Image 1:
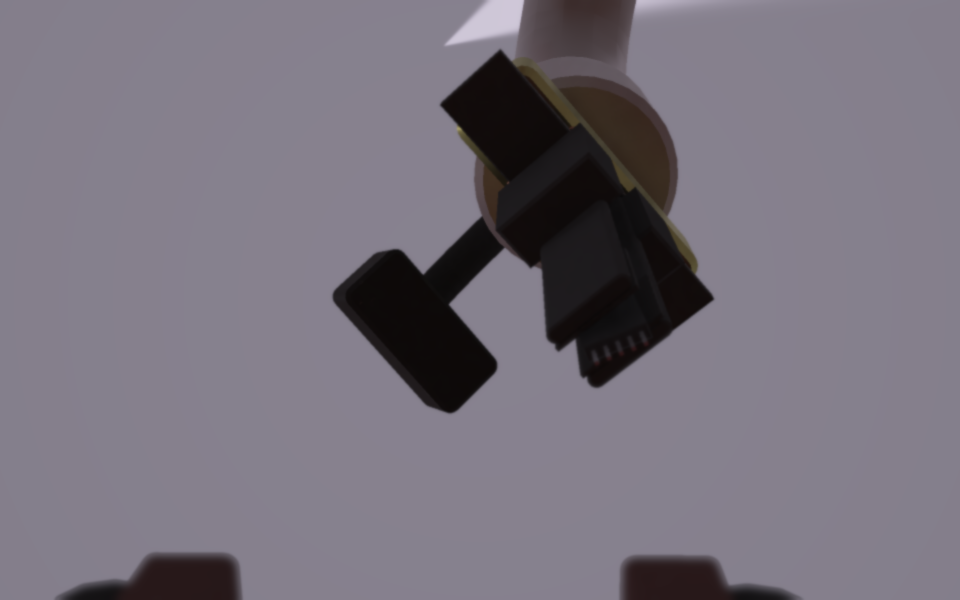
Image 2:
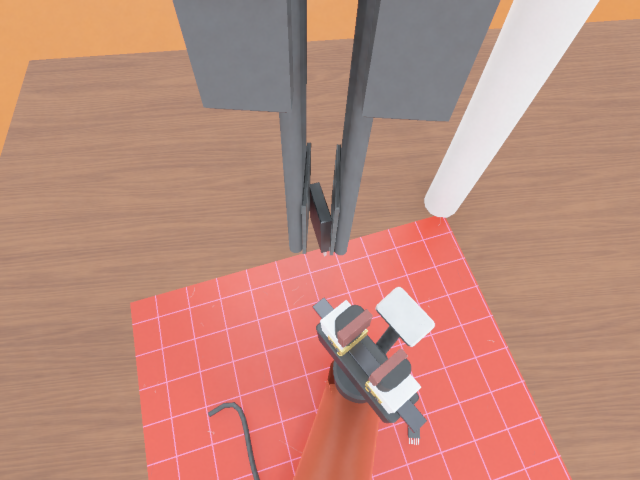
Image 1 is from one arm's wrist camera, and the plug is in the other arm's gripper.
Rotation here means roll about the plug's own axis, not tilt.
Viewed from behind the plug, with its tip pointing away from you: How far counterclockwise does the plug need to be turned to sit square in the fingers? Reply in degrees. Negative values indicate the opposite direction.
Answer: -19

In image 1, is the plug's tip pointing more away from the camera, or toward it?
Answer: toward
